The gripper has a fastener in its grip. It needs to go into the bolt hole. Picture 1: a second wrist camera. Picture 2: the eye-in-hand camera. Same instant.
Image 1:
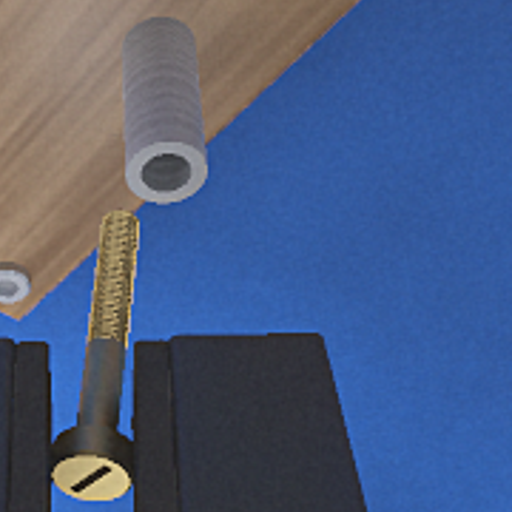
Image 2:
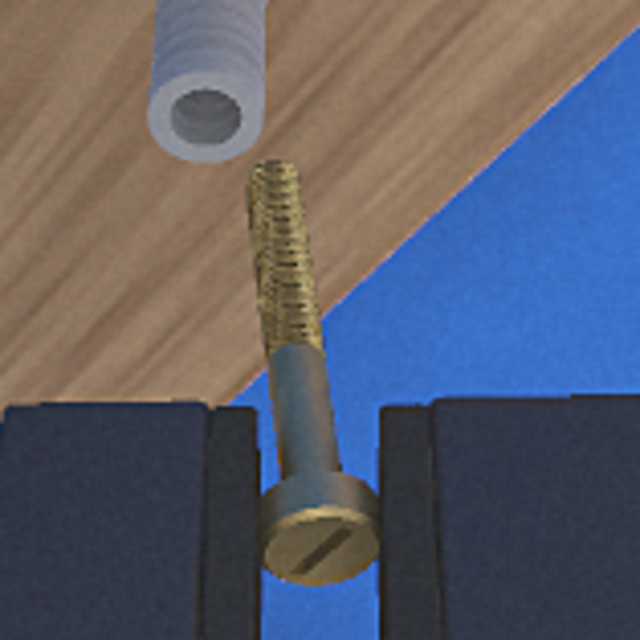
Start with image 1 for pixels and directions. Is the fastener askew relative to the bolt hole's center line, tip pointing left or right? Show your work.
Tip at (121,222)
20 mm back along its center line: (97,419)
If it were straight, that would be at (127,421)
The difference has a component of 29.0 px left
At about 14.63 px/mm, that's 29.0 / 14.63 = 2.0 mm
Its back end leans asin(2.0 / 20) = 6° that way, so its tip points right
Answer: right
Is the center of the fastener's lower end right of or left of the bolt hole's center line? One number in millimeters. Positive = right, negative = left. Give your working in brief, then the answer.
Tip at (121,222), bolt hole at (166,173)
Gap along the axis ≈ 5.5 mm
Pushed straight in, it lands at (119,176)
Its miss has a component of 46.7 px left
Scale that way ≈ 12.55 px/mm
Offset = 46.7 / 12.55 = 3.7 mm
Answer: -3.7
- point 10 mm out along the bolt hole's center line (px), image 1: (171,260)
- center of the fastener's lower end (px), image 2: (271,179)
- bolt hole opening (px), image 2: (205,118)
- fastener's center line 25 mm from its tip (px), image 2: (321,550)
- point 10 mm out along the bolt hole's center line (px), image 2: (199,242)
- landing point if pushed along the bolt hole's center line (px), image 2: (272,113)
